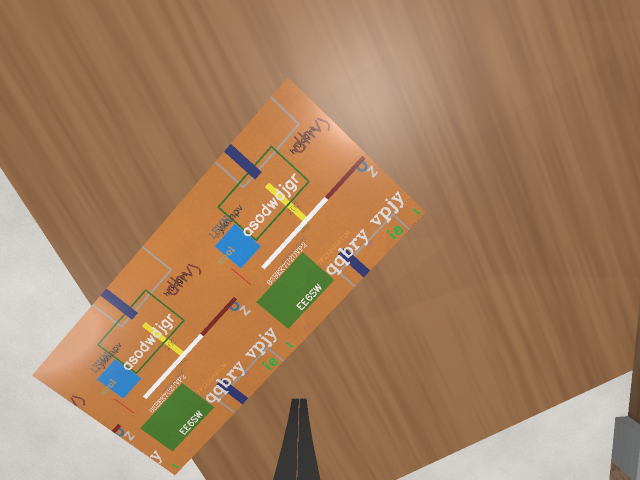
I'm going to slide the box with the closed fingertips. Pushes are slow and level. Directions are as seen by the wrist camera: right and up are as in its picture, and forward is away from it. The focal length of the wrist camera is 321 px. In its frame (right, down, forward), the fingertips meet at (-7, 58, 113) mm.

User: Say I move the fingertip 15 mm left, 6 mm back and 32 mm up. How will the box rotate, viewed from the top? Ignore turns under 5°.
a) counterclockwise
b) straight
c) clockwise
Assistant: b
